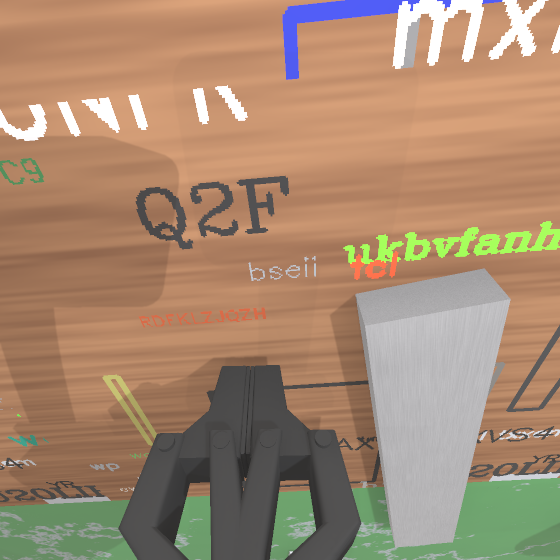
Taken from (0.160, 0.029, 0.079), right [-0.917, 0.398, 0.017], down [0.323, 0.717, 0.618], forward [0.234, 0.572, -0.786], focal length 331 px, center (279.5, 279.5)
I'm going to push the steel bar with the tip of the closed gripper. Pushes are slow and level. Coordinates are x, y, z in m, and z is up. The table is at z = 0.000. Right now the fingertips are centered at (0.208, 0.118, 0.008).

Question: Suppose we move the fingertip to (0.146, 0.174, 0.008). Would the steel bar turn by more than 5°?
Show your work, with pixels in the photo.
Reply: The push goes from (252, 380) to (448, 416).
In the photo, it goes mostly right.
The center of mass is at (421, 463).
The push's line passes above the center of mass.
Pushing right, above the center of mass, turns it clockwise.
Answer: Yes.

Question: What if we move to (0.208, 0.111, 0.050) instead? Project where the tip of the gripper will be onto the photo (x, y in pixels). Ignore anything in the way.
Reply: (230, 510)
